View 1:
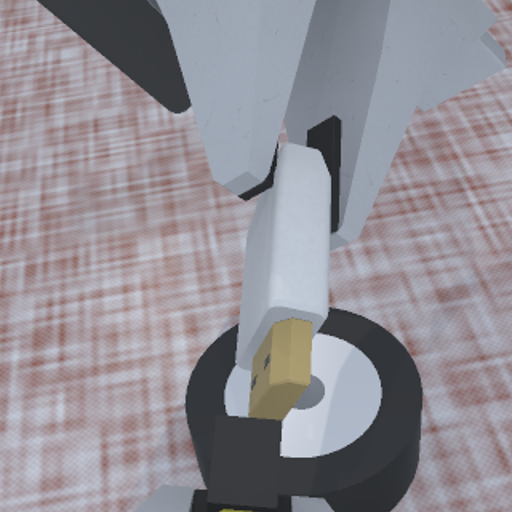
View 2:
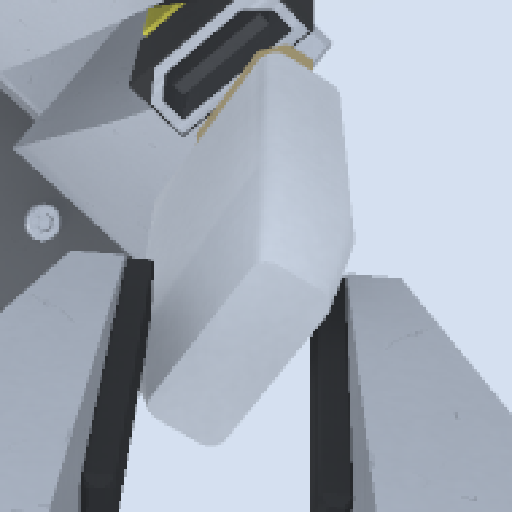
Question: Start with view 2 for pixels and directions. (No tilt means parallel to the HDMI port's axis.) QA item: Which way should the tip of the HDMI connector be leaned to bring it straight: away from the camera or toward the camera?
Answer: The tip should be leaned 2° toward the camera.
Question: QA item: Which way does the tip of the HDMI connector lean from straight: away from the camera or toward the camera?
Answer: The tip leans 2° away from the camera.
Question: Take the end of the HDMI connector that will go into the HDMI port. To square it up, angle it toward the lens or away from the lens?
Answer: Toward the lens
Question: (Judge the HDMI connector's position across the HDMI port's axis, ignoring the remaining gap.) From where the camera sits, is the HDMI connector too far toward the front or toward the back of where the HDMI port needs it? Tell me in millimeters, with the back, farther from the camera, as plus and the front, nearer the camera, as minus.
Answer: +1 mm
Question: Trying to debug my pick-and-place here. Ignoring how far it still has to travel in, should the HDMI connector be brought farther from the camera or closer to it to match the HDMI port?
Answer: Closer
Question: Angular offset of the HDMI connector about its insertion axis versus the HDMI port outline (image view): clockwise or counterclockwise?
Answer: counterclockwise
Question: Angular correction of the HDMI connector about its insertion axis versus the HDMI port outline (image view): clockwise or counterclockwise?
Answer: clockwise
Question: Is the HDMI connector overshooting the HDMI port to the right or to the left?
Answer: right
